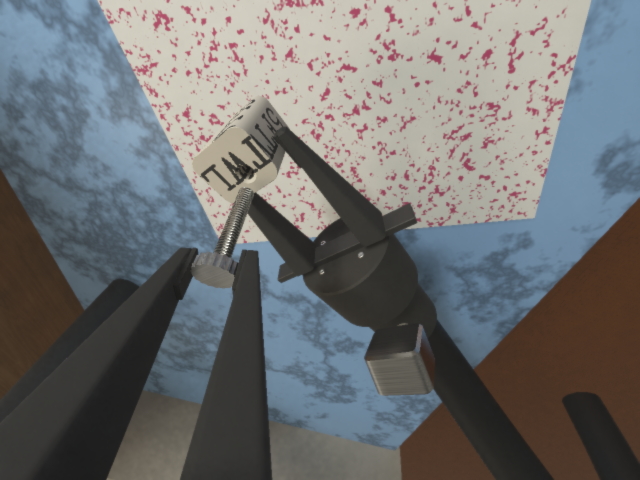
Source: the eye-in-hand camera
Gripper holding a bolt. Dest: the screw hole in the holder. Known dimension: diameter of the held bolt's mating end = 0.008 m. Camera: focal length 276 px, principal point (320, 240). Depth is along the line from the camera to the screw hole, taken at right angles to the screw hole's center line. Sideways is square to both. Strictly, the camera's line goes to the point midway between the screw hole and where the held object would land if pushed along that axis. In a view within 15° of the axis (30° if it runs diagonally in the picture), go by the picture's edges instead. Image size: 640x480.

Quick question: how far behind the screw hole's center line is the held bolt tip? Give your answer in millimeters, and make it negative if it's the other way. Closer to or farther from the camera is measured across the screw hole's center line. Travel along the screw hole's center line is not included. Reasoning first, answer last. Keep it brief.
Tip at (246, 192), screw hole at (245, 174)
Gap along the axis ≈ 5.3 mm
Pushed straight in, it lands at (249, 186)
Its miss has a component of 9.7 px away from the viewer
Scale that way ≈ 1.56 px/mm
Offset = 9.7 / 1.56 = 6.2 mm
Final answer: +6.2

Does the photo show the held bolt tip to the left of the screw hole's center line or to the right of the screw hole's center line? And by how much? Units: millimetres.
right, 4.4 mm

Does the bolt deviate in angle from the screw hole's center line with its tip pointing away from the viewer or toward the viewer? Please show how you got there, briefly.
If it were straight, the bolt would be seen about 37° from end-on
It's seen about 46° from end-on
Its rear end leans 46 - 37 = 9° away from the viewer, so its tip points toward the viewer
Final answer: toward
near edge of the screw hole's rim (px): (248, 168)
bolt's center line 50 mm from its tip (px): (215, 273)
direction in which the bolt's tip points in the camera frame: [0.10, -0.78, 0.62]
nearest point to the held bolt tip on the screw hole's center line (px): (243, 179)
